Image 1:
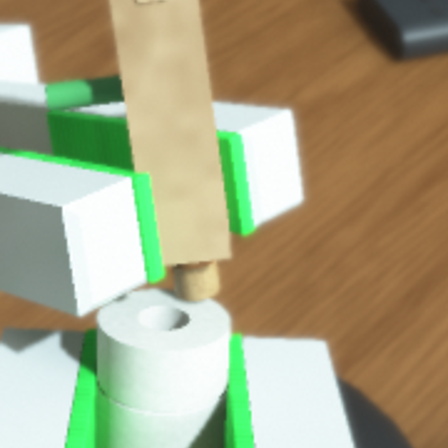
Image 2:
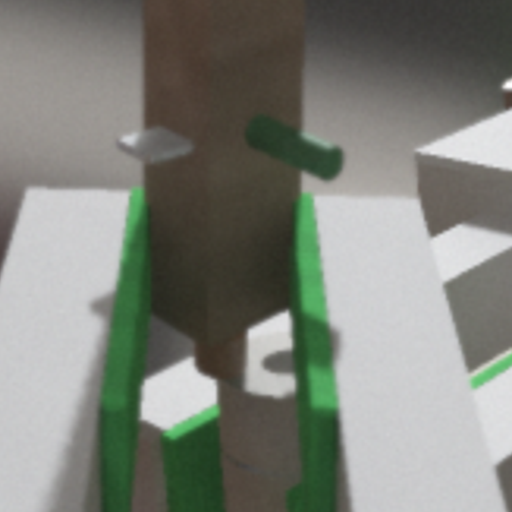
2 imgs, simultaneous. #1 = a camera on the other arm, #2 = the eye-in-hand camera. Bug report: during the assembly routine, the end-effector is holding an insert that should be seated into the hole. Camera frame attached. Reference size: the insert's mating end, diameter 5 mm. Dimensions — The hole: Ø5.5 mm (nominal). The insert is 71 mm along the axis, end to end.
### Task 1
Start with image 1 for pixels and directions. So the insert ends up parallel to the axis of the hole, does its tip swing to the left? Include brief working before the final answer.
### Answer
Tip at (197,291)
30 mm back along its center line: (159,25)
If it were straight, that would be at (207,25)
The difference has a component of 48.1 px to the left
At about 9.56 px/mm, that's 48.1 / 9.56 = 5.0 mm
Its rear end leans asin(5.0 / 30) = 10° that way, so its tip points to the right
=> Yes
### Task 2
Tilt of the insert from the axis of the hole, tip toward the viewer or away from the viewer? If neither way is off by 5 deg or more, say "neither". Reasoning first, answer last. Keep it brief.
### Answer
If it were straight, the insert would be seen about 64° from end-on
It's seen about 67° from end-on
Its rear end leans 67 - 64 = 3° away from the viewer, so its tip points toward the viewer
=> neither
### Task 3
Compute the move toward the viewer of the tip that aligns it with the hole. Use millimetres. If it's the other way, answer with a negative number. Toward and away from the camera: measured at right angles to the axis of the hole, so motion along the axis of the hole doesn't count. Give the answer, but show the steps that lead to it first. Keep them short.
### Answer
Image 1: tip at (197,291), hole at (163,318)
Image 2: tip at (220,364), hole at (291,361)
Let g be the gap along the axis, d the offset away from image 1's camera, and s the offset to the right in image 1
s ≈ 3.6 mm
In image 1 it looks 2.9 mm out along the axis: 0.89 g + 0.45 d - 0.01 s = 2.9
In image 2 it looks 0.0 mm out along the axis: 0.92 g - 0.27 d + 0.28 s = 0.0
Solving: g = 0.5 mm, d = 5.5 mm
=> 5.5
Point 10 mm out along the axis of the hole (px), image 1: (166,229)
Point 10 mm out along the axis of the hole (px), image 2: (283,252)
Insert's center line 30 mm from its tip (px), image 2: (224,47)
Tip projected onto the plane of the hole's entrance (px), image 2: (220,371)
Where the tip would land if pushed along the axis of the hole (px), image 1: (197,296)
